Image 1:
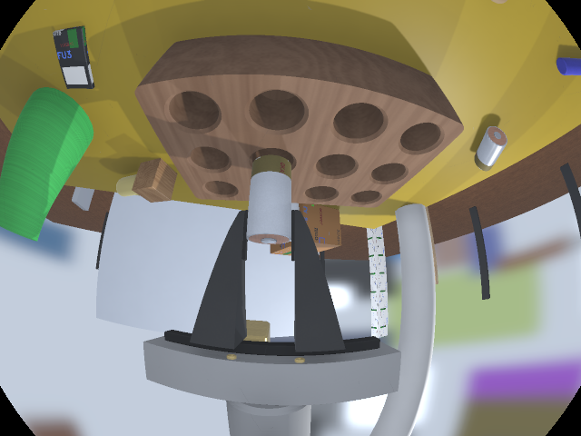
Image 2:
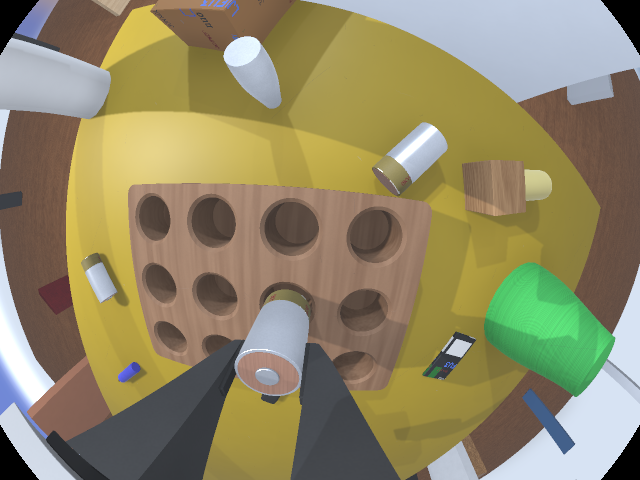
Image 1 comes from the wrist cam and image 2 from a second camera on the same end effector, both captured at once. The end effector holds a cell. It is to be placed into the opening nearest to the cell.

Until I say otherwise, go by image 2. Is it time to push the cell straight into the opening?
Yes. It's lined up and straight, so push it straight in.
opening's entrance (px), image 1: (272, 162)
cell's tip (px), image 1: (271, 166)
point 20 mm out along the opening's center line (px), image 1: (271, 188)
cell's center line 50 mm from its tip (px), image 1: (268, 239)
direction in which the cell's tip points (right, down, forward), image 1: [0.00, -0.94, 0.33]
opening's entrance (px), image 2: (287, 307)
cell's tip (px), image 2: (287, 310)
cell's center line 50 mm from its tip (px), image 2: (267, 375)
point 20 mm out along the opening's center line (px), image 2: (281, 327)
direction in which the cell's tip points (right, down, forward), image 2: [0.02, -0.22, 0.97]
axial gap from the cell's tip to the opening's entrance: 2.7 mm
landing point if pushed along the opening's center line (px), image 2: (287, 307)
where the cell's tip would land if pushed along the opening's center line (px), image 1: (272, 162)
